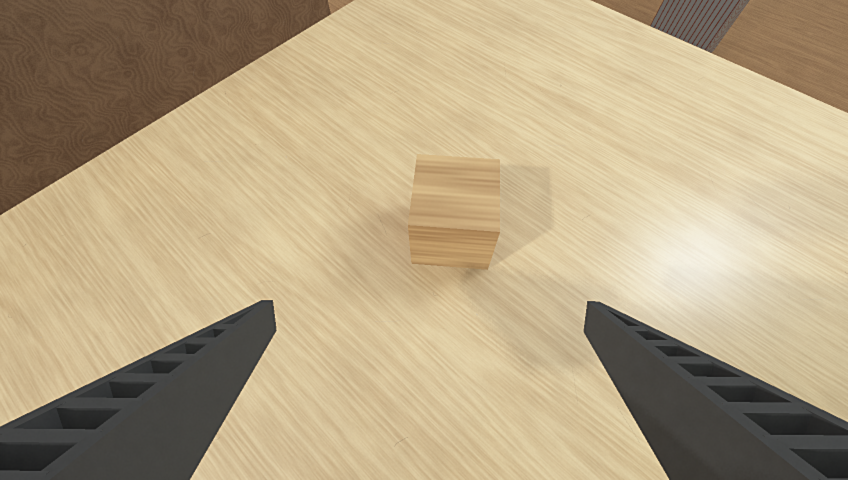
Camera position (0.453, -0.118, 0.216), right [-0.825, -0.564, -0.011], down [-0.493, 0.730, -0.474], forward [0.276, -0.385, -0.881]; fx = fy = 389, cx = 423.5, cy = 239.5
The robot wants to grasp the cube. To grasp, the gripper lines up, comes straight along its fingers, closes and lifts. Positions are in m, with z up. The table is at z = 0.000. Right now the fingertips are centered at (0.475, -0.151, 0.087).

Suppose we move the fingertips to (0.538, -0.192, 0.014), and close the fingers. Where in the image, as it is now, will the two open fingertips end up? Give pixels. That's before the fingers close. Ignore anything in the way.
(290, 239) and (470, 239)

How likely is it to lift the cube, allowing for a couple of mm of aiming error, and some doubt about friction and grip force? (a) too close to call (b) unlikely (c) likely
b
